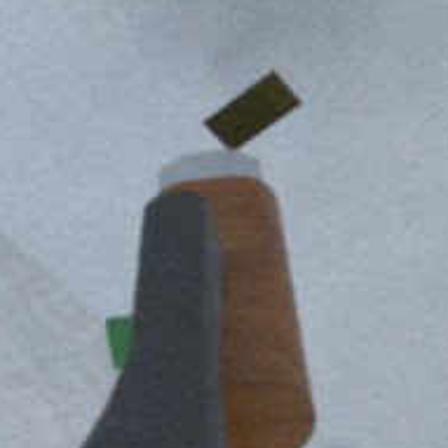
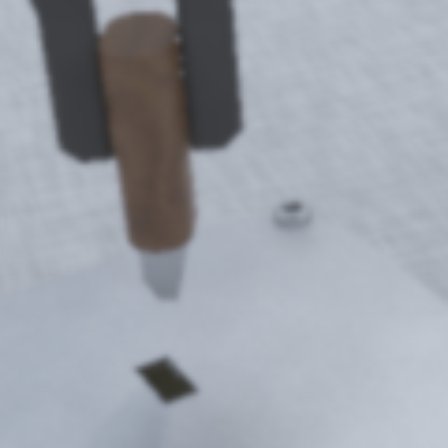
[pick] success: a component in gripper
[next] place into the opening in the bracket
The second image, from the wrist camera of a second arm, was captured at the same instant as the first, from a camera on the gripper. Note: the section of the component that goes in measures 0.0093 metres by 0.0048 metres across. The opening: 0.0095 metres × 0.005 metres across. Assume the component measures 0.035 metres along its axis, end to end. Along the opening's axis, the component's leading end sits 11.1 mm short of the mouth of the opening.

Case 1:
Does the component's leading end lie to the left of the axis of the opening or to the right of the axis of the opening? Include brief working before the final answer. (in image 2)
Leading end at (170, 288), opening at (166, 379)
Gap along the axis ≈ 11.1 mm
Pushed straight in, it lands at (179, 359)
Its miss has a component of 15.7 px to the right
Scale that way ≈ 7.74 px/mm
Offset = 15.7 / 7.74 = 2.0 mm
So: right
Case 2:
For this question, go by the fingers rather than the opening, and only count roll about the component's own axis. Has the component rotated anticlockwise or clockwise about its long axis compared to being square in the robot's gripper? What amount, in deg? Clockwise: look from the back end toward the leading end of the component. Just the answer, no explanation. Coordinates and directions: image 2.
clockwise, 10°
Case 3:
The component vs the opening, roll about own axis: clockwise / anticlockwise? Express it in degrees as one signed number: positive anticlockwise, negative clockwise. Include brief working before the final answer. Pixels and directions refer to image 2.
Across its leading end, its midline runs from (161, 289) to (180, 288)
Matched to the opening, that would run from (162, 292) to (179, 285)
So it's rolled about 34° clockwise
So: -34
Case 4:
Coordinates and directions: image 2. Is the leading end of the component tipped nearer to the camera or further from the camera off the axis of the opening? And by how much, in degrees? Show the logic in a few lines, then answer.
Leading end at (170, 288)
30 mm back along its center line: (143, 75)
If it were straight, that would be at (143, 70)
The difference has a component of 4.3 px nearer to the camera
At about 3.66 px/mm, that's 4.3 / 3.66 = 1.2 mm
Its back end leans asin(1.2 / 30) = 2° that way, so its leading end points further from the camera
So: further, 2°
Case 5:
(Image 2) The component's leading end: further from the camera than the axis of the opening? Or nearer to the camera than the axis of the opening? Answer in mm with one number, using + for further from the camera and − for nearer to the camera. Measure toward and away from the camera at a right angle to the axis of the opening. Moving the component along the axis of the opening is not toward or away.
4.0
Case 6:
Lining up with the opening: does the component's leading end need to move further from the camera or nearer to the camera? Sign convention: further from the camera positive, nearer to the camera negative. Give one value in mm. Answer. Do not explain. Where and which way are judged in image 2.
-4.0
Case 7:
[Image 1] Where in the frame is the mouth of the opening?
(252, 112)
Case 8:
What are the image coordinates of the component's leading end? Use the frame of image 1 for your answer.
(209, 162)
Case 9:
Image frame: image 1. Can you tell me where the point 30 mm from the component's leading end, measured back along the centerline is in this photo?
(226, 374)
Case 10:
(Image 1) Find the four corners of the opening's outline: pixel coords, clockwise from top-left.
(201, 122), (273, 69), (303, 103), (231, 154)
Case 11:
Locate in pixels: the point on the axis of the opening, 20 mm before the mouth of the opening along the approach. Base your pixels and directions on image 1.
(259, 221)
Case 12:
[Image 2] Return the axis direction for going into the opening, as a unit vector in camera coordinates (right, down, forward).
[0.05, 0.82, 0.57]
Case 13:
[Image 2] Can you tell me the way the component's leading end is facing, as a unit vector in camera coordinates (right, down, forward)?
[0.05, 0.80, 0.60]
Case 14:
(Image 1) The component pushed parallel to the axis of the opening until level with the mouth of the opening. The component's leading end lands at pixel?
(209, 106)
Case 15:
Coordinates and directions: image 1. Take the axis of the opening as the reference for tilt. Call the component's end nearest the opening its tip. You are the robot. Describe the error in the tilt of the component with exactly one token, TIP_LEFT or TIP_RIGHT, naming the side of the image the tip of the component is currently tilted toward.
TIP_LEFT
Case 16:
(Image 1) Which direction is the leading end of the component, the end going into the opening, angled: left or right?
left
